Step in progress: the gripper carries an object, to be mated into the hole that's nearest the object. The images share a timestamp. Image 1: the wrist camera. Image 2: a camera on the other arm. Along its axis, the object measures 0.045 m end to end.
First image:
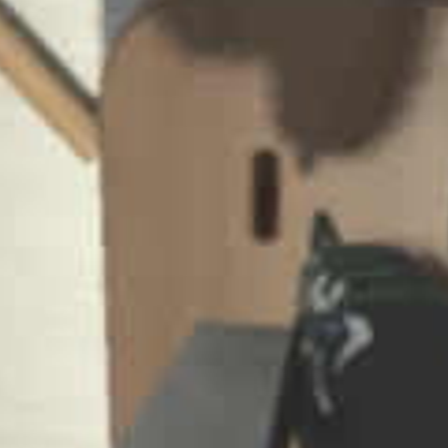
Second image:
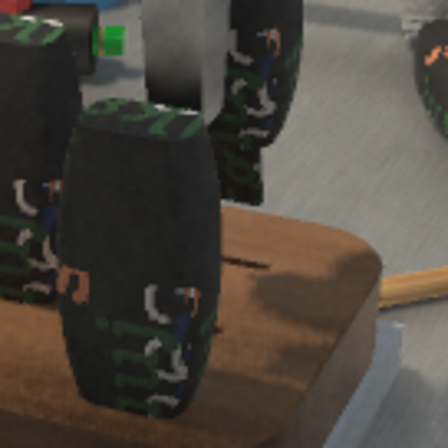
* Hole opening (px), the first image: (264, 197)
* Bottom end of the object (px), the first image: (317, 251)
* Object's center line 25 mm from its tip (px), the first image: (392, 419)
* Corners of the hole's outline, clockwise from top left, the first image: (253, 151), (277, 153), (276, 241), (252, 239)
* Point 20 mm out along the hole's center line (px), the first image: (234, 308)
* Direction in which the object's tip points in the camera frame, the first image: [-0.22, -0.51, 0.83]
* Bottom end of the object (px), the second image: (234, 198)
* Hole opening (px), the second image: (239, 260)
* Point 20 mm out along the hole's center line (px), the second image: (246, 113)
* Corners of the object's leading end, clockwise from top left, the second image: (209, 188), (264, 200), (260, 208), (204, 195)
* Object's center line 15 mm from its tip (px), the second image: (227, 100)
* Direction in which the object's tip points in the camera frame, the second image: [0.14, 0.64, 0.76]
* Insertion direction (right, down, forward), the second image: [0.02, 0.81, 0.58]
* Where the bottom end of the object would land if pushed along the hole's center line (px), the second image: (230, 280)
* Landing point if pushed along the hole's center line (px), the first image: (329, 192)

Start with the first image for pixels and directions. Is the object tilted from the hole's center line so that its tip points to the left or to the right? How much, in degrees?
Left, 16 degrees

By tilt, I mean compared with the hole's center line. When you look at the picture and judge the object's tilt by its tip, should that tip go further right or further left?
The tip should go further right.

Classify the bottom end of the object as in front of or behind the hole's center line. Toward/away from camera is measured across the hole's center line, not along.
In front
